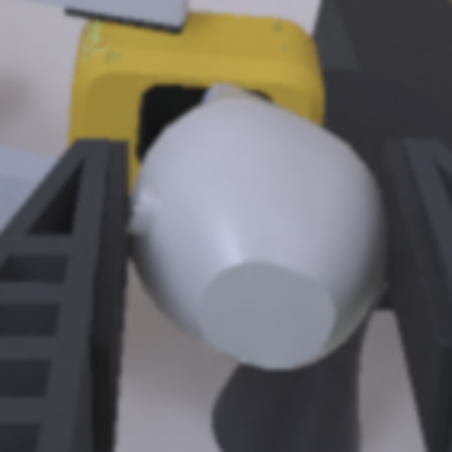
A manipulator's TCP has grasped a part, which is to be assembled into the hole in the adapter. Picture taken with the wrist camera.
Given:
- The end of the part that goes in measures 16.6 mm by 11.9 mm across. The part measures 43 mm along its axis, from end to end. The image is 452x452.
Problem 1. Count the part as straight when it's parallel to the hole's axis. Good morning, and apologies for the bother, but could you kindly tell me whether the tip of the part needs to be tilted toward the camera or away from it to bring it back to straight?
Toward

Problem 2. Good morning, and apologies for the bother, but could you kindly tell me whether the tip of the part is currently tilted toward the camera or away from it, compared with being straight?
Away

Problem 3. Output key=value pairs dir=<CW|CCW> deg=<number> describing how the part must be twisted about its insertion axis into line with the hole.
dir=CCW deg=20

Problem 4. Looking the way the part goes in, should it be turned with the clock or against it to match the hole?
Against it

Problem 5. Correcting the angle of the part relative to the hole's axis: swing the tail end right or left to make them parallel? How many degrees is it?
1 deg left

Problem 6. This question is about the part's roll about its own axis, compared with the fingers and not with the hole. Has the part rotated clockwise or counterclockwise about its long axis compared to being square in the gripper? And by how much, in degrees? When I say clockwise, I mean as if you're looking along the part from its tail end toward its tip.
25 deg clockwise

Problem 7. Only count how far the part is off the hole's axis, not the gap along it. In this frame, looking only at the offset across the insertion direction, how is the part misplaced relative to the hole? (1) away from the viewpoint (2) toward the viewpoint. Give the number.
2

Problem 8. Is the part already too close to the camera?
Yes

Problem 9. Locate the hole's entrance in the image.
(204, 131)

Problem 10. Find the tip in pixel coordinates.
(246, 121)

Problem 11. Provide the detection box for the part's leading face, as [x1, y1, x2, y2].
[194, 80, 297, 162]

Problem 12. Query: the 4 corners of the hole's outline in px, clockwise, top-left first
(146, 86), (271, 96), (261, 174), (139, 165)

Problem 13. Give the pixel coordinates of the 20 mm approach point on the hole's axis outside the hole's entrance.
(206, 217)

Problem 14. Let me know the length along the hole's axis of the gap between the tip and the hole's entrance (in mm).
1

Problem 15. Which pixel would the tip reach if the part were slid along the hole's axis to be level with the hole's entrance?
(245, 119)

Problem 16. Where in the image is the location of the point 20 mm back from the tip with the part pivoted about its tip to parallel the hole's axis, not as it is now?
(252, 207)

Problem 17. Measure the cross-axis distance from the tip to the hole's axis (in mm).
7
